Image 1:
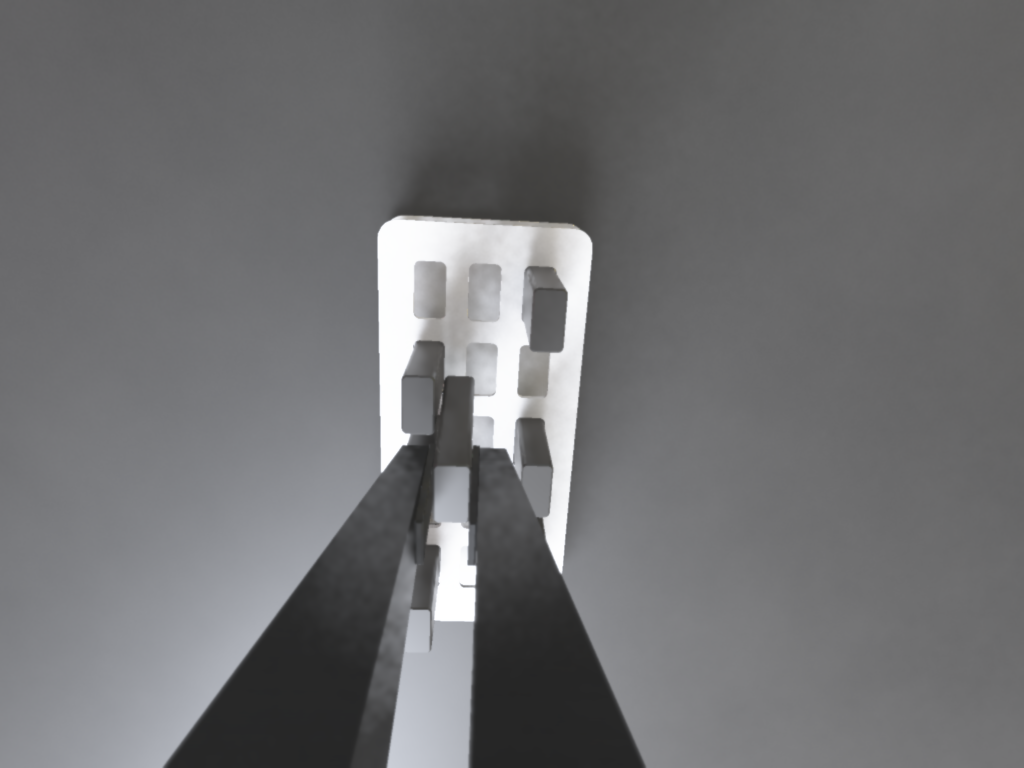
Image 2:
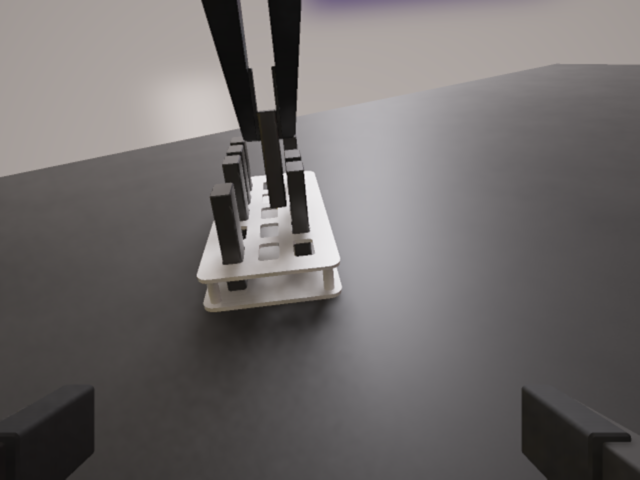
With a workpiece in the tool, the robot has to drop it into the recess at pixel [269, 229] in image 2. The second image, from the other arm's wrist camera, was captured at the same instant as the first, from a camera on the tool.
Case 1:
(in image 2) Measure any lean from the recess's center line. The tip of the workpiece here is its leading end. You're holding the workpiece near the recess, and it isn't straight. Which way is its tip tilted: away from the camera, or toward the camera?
toward
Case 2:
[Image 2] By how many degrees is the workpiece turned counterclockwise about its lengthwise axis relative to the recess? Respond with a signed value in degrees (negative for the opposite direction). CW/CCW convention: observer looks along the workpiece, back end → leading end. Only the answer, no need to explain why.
0
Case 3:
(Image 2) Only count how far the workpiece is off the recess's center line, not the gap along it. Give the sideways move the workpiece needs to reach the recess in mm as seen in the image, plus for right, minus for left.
-6 mm
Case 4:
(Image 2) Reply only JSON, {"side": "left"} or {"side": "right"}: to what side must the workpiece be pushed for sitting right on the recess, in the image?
{"side": "left"}
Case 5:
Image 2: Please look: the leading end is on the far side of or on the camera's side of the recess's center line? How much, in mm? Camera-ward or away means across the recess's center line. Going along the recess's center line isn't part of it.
far side, 6 mm
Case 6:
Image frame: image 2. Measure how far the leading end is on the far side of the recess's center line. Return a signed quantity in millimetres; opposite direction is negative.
6
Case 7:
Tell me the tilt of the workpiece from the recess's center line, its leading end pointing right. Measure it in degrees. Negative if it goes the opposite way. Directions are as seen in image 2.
0
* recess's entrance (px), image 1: (481, 370)
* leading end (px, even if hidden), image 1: (459, 400)
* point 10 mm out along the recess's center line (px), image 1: (481, 380)
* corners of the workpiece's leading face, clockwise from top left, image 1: (446, 376), (473, 377), (471, 423), (445, 422)
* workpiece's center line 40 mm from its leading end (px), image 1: (452, 479)
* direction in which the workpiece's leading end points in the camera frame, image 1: [-0.03, -0.44, 0.90]
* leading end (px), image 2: (278, 204)
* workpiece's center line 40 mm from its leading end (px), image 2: (268, 124)
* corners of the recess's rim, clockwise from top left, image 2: (260, 224), (278, 222), (278, 236), (259, 238)
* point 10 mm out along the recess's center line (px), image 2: (266, 211)
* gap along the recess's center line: 11 mm
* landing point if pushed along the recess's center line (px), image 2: (281, 223)
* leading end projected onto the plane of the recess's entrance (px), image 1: (460, 387)
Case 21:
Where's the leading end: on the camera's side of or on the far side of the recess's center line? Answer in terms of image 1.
far side
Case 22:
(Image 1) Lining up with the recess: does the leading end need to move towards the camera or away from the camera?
towards
